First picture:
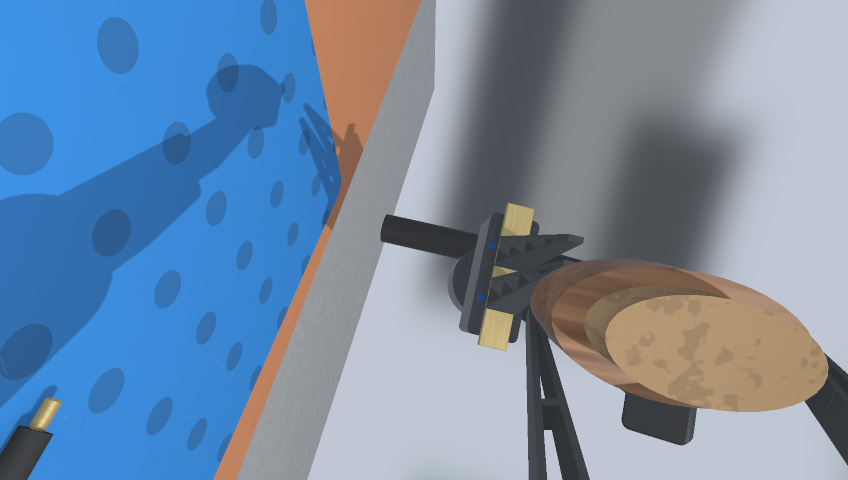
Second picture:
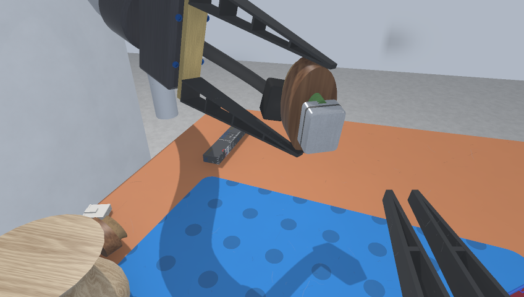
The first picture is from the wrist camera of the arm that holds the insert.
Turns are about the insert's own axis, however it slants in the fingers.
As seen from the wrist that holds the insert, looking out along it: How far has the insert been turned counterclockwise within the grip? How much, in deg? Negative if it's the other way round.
-12
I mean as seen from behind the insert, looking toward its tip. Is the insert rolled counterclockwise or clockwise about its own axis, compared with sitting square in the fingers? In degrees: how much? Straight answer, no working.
12° clockwise
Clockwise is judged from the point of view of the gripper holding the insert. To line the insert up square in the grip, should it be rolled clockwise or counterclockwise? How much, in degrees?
12° counterclockwise
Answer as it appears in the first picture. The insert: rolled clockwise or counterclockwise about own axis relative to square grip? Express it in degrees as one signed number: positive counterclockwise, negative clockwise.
-12
